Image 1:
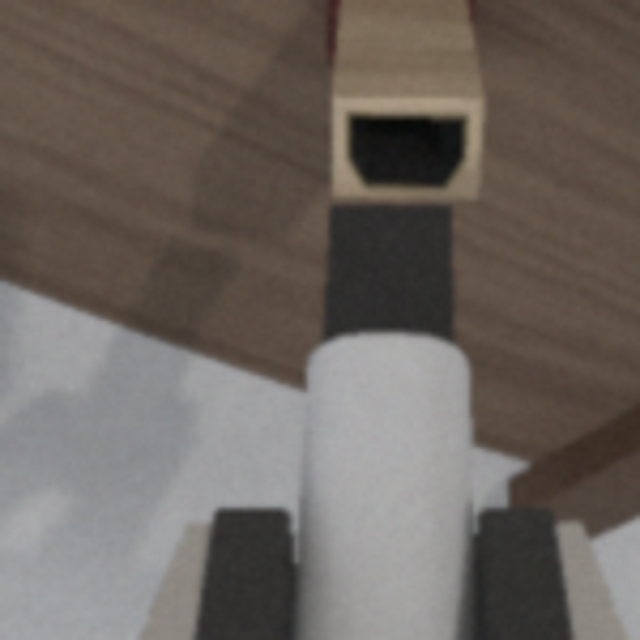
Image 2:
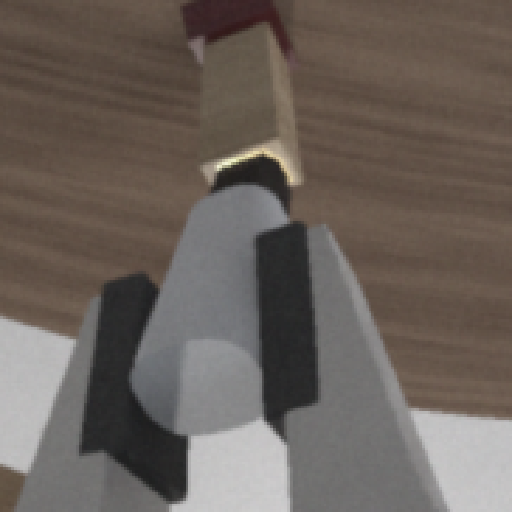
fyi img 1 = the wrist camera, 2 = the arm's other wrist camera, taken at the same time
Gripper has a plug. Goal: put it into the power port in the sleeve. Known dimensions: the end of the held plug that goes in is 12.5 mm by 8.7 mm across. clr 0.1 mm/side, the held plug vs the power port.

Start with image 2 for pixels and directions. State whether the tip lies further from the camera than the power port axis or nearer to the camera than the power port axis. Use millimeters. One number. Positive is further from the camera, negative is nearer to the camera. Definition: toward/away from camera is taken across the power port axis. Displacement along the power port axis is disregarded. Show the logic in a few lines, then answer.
Image 2: tip at (249, 181), power port at (250, 175)
Image 1: tip at (390, 229), power port at (406, 151)
Let g be the gap along the axis, d the offset away from image 2's camera, and s the offset to the right in image 2
s ≈ -0.3 mm
In image 2 it looks 1.2 mm out along the axis: 0.64 g + 0.77 d = 1.2
In image 1 it looks 8.2 mm out along the axis: 0.48 g - 0.8 d - 0.37 s = 8.2
Solving: g = 8.2 mm, d = -5.2 mm
Answer: -5.2
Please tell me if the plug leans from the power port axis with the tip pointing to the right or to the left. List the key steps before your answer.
Tip at (249, 181)
50 mm back along its center line: (211, 342)
If it were straight, that would be at (258, 419)
The difference has a component of 42.1 px to the left
At about 8.05 px/mm, that's 42.1 / 8.05 = 5.2 mm
Its tail end leans asin(5.2 / 50) = 6° that way, so its tip points to the right
Answer: Right
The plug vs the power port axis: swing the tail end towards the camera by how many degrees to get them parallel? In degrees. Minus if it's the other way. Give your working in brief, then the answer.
If it were straight, the plug would be seen about 40° from end-on
It's seen about 24° from end-on
Its tail end leans 40 - 24 = 16° nearer to the camera, so its tip points further from the camera
Answer: -16
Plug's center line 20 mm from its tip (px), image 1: (388, 390)
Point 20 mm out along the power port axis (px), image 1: (410, 251)
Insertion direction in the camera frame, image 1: [0.00, -0.43, 0.90]
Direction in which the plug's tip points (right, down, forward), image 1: [0.02, -0.68, 0.73]
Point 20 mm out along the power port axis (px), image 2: (254, 248)
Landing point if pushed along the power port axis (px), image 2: (248, 153)
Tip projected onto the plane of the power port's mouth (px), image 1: (390, 190)
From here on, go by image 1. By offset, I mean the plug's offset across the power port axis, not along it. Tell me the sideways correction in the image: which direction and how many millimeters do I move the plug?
Right, 1.9 mm
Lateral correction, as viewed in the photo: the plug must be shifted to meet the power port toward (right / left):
Right
